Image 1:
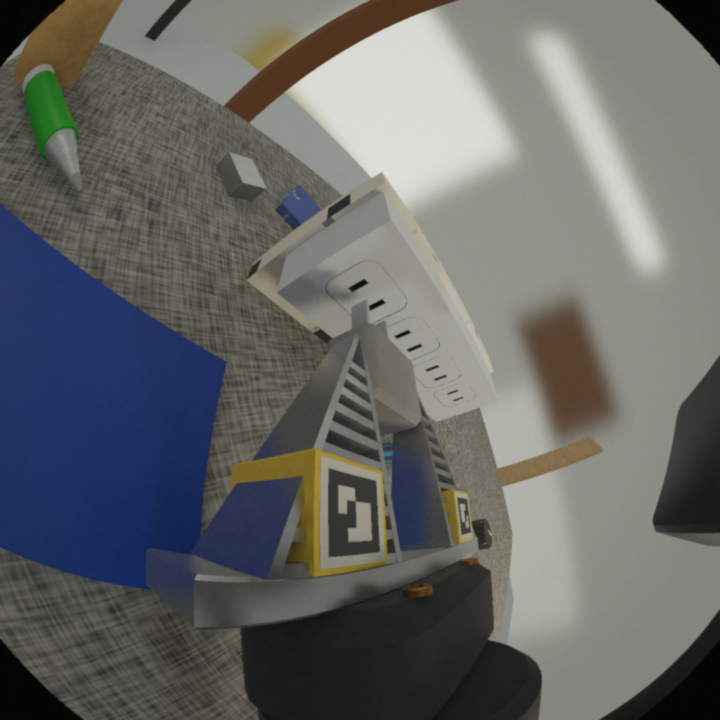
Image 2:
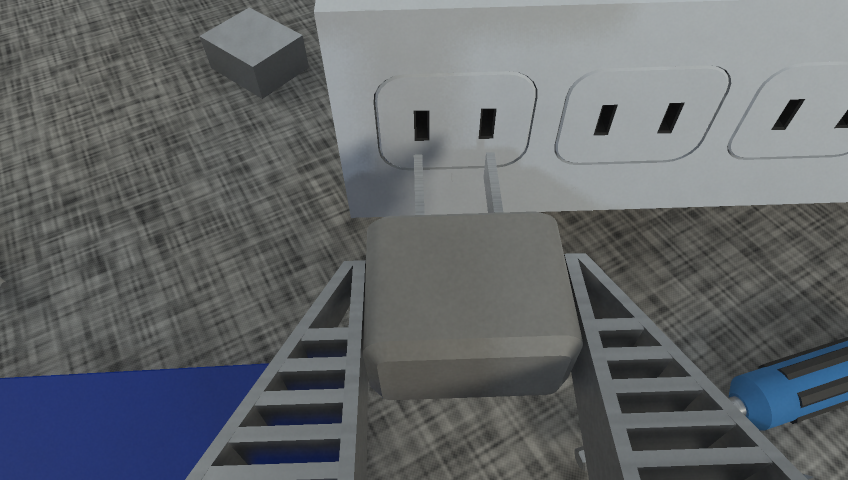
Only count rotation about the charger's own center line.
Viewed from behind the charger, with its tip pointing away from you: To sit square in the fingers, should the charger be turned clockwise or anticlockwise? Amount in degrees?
0°

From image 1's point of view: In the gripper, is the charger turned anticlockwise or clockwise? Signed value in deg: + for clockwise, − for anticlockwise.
0

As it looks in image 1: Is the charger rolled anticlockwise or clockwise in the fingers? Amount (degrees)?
0°

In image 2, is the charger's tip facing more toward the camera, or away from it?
Away
